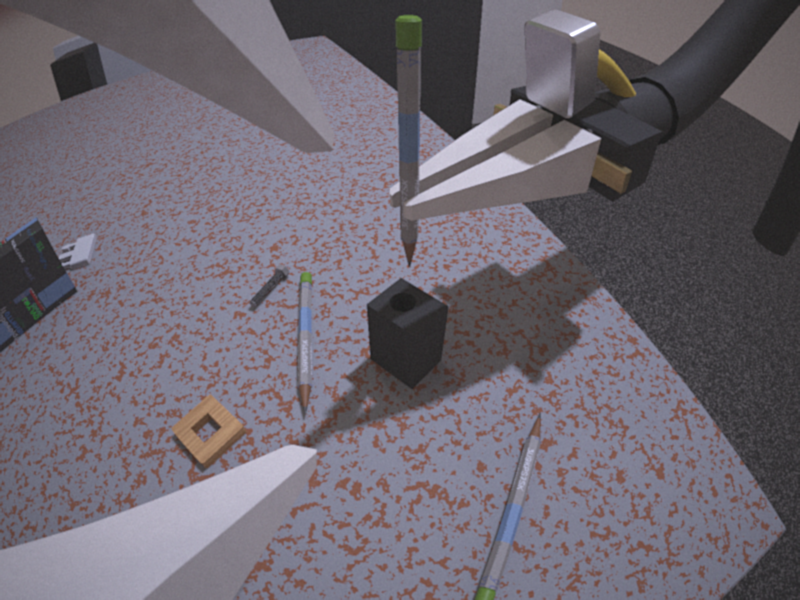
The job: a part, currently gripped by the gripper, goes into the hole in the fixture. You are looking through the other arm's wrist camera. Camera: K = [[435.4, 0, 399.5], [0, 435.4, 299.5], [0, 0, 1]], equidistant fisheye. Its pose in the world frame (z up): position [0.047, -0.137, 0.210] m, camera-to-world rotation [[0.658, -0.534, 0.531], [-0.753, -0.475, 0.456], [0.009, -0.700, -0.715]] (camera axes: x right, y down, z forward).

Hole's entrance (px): (403, 302)
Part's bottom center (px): (409, 266)
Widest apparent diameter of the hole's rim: 27 px
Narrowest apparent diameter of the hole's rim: 19 px
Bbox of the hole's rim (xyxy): [389, 292, 416, 311]
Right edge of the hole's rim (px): (416, 302)
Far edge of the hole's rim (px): (403, 292)
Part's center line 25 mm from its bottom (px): (409, 224)
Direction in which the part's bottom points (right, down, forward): [0.02, 0.68, 0.74]
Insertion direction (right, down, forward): [-0.01, 0.70, 0.71]
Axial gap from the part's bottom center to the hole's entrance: 28.6 mm
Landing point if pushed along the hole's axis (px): (408, 308)
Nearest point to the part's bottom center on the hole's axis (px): (403, 260)

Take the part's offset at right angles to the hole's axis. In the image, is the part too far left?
No

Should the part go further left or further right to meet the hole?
left

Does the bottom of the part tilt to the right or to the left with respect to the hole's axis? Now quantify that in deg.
1° right

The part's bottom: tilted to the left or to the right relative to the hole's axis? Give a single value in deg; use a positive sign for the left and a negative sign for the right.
-1

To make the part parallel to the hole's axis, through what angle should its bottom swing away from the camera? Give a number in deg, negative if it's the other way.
-2

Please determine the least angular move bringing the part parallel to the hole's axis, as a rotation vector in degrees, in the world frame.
[0, 2, 0]

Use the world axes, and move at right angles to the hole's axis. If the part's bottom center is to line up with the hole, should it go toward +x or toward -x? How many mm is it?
1.9 mm +x

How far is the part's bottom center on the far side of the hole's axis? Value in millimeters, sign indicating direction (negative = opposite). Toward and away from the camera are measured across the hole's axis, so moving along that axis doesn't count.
-4.7

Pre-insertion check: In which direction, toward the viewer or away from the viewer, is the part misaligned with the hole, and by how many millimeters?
Toward the viewer, 4.7 mm

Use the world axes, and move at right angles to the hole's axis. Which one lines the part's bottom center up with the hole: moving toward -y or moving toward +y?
+y

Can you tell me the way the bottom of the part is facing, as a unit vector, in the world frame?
[0.04, 0.00, -1.00]

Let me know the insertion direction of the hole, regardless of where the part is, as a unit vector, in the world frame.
[0.00, 0.00, -1.00]
